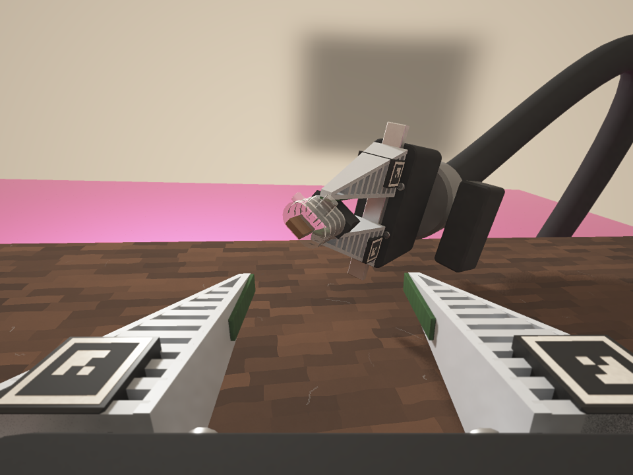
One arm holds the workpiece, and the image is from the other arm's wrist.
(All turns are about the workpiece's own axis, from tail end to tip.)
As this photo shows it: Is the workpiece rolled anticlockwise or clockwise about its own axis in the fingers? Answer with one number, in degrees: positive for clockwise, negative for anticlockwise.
30
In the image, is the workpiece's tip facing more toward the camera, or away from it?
toward
